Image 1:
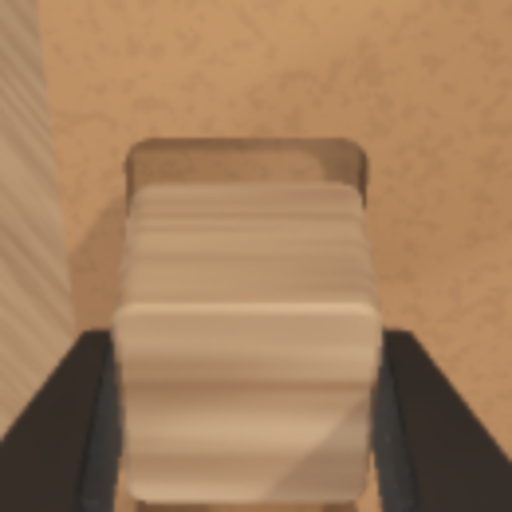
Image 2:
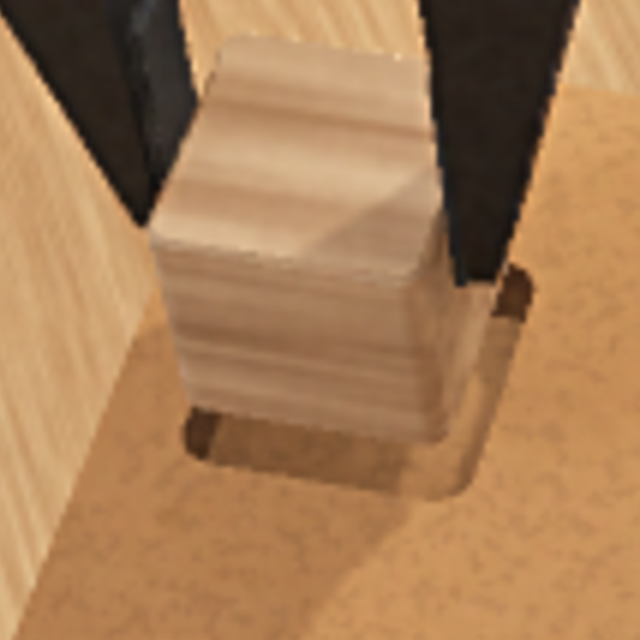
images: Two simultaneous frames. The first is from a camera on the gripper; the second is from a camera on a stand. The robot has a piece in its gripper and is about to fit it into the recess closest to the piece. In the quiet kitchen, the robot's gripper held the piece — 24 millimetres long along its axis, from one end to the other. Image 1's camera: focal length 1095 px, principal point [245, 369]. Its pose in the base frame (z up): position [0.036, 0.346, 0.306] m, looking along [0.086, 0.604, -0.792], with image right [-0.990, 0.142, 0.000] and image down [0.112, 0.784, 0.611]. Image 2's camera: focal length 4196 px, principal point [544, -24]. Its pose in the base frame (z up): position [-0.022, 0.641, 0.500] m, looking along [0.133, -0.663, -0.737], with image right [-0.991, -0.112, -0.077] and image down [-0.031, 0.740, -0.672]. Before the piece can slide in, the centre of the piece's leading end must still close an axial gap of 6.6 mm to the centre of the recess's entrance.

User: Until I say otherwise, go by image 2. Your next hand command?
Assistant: It's lined up and straight, so guide it straight in.
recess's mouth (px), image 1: [246, 244]
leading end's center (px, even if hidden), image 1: [247, 278]
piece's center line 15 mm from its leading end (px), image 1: [247, 357]
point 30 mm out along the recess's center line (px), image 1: [246, 404]
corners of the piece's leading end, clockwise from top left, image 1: [137, 186], [356, 186], [344, 360], [149, 360]
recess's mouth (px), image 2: [360, 361]
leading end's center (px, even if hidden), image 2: [351, 321]
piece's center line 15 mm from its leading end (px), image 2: [332, 217]
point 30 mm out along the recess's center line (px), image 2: [322, 152]
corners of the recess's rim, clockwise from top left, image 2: [261, 223], [543, 267], [464, 507], [171, 457]
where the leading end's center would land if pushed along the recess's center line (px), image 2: [359, 365]
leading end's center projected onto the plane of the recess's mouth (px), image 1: [247, 248]
